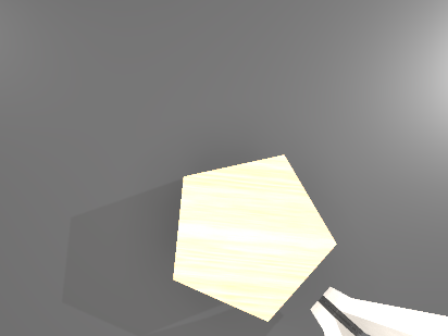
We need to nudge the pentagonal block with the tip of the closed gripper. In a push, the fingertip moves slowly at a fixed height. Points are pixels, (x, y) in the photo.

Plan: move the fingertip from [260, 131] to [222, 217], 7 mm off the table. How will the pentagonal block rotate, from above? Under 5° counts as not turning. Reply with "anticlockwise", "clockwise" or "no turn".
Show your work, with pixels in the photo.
In the photo, it goes mostly down.
The center of mass is at [242, 228]. Projected to the push's height, it's at [239, 225].
The push's line passes left of the center of mass.
Pushing down, left of the center of mass, turns it counterclockwise.
Answer: anticlockwise
